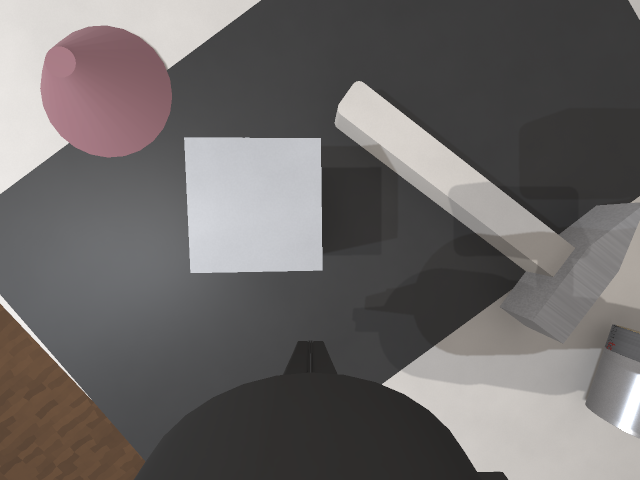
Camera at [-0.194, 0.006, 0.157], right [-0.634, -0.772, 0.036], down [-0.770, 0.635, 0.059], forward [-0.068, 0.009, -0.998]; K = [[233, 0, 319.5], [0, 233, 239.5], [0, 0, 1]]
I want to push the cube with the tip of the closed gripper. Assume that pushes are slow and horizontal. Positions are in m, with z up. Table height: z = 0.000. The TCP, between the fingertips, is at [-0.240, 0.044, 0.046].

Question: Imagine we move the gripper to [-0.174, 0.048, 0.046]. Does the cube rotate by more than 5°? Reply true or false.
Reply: true

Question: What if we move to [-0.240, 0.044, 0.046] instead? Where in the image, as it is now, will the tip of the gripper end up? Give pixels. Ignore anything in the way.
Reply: [310, 348]

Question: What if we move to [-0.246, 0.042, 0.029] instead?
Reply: [320, 339]

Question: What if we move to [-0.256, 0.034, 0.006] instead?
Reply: [337, 325]
